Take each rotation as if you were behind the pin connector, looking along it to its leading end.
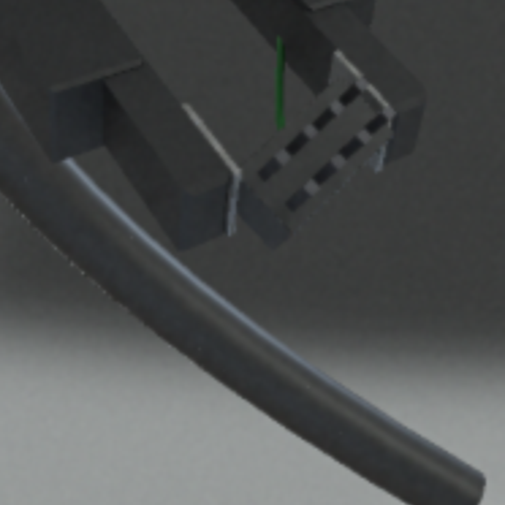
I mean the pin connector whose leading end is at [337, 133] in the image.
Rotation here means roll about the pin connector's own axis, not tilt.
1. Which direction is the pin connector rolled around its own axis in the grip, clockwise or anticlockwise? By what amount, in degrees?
19° clockwise

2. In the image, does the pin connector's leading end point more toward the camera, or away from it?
toward
